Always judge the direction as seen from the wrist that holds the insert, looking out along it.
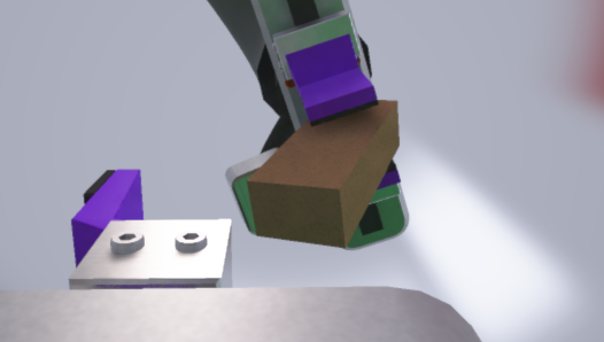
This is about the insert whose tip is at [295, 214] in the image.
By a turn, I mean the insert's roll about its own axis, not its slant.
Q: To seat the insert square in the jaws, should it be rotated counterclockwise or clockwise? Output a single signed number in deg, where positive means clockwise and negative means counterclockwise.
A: +12.0
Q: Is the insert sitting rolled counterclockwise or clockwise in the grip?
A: Counterclockwise
